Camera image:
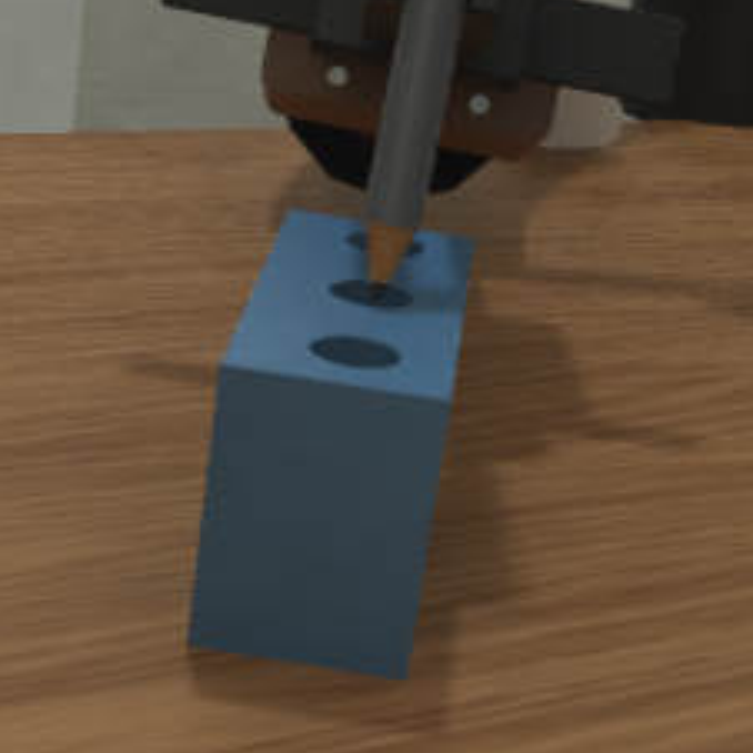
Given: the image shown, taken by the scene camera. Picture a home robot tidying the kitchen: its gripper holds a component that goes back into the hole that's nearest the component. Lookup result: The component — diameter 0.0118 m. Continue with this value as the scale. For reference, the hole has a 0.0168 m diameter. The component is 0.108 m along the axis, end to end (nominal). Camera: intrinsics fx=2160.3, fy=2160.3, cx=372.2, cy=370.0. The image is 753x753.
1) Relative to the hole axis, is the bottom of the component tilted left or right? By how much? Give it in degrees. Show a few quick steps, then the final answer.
Bottom at (375, 301)
50 mm back along its center line: (425, 51)
If it were straight, that would be at (411, 52)
The difference has a component of 13.6 px right
At about 5.2 px/mm, that's 13.6 / 5.2 = 2.6 mm
Its back end leans asin(2.6 / 50) = 3° that way, so its bottom points left
Answer: Left, 3 degrees
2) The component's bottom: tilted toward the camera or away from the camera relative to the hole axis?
Toward
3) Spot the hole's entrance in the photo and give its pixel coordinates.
(371, 292)
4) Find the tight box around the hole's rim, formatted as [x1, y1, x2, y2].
[330, 278, 413, 307]
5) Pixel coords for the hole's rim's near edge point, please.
(369, 306)
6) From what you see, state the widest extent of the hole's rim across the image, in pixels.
84 px
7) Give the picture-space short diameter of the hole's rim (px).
26 px
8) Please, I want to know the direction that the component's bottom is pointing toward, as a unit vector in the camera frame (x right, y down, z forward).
[-0.19, 0.98, 0.01]
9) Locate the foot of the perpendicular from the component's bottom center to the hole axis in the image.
(371, 291)
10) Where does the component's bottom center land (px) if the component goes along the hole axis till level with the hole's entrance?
(375, 303)
